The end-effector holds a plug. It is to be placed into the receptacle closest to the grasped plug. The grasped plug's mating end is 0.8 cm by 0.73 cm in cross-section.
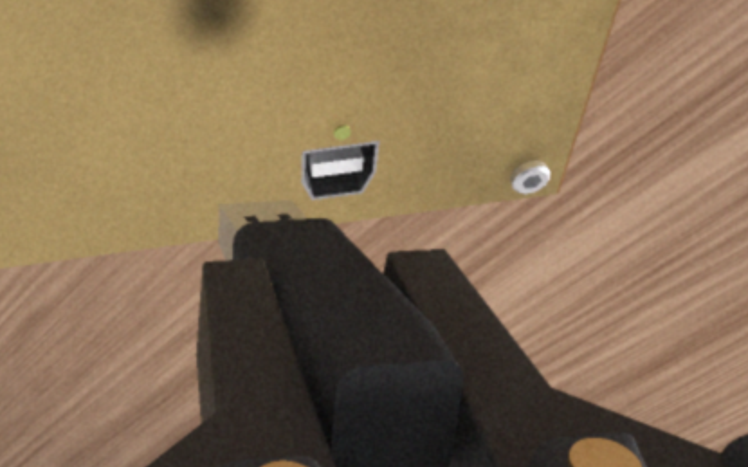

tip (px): [253, 233]
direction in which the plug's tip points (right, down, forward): [-0.14, -0.45, 0.88]
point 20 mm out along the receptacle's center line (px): [372, 291]
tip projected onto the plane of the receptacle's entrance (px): [231, 121]
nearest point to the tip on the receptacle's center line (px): [369, 280]

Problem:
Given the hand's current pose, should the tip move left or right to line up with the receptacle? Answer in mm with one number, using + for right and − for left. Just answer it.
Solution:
11.3

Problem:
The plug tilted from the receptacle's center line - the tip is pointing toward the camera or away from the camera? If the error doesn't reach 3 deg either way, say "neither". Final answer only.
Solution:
away

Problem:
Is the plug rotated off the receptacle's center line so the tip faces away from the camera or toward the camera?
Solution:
away

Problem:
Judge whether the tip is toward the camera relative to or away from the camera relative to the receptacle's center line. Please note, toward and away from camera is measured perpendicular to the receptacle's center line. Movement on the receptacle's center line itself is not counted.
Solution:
toward

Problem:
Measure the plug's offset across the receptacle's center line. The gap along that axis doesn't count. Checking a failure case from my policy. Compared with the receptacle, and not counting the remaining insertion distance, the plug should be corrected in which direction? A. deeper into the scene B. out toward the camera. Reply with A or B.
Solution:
A

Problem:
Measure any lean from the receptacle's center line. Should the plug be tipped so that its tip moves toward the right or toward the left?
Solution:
Its tip should move toward the right.

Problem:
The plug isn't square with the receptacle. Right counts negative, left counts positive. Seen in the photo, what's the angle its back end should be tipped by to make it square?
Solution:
11°

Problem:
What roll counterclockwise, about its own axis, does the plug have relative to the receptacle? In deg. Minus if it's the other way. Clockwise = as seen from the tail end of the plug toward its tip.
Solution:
-8

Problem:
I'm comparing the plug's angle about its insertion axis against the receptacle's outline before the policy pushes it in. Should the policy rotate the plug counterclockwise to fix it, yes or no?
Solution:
Yes.
